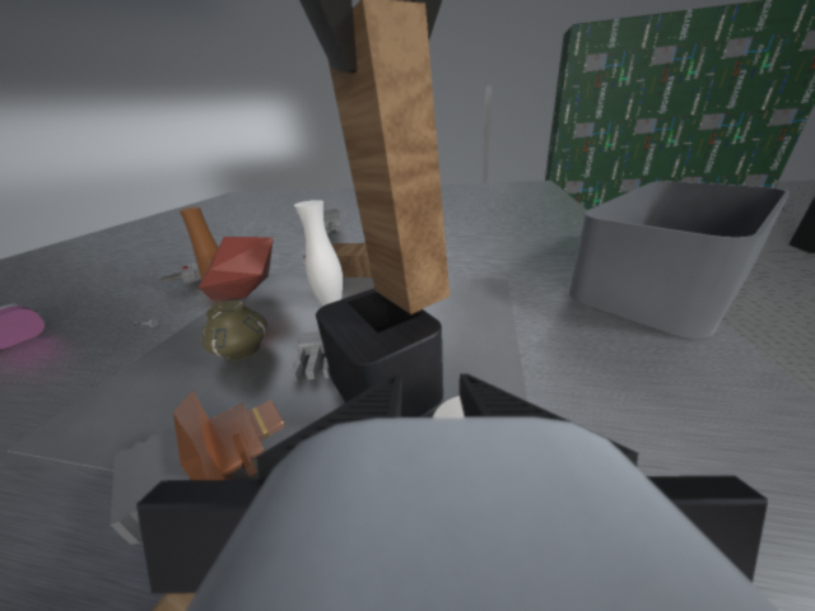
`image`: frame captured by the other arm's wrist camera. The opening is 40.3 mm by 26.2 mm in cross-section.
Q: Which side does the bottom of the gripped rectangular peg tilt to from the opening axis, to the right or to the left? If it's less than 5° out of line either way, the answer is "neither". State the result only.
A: neither
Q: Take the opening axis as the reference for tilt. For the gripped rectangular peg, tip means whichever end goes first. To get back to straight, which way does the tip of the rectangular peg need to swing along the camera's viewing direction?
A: Away from the camera
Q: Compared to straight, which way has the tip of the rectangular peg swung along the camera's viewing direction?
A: Toward the camera
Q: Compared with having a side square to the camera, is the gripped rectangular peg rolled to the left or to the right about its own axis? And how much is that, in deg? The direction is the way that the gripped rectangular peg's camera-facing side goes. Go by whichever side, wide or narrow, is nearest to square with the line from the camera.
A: 29° right
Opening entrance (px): (381, 308)
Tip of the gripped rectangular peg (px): (410, 293)
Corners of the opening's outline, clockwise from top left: (346, 302), (384, 288), (420, 315), (377, 333)
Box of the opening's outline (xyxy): [346, 288, 420, 333]
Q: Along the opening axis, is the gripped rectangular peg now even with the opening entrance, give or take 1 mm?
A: No
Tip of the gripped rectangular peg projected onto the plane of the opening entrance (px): (411, 304)
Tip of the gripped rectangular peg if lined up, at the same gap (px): (380, 296)
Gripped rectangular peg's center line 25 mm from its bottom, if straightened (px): (407, 251)
